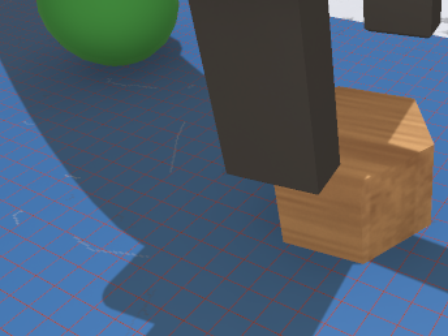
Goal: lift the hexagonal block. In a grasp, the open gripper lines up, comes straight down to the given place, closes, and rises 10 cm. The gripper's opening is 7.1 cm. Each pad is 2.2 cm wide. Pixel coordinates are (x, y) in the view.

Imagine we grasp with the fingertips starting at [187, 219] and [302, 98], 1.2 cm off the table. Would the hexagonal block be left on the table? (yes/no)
yes
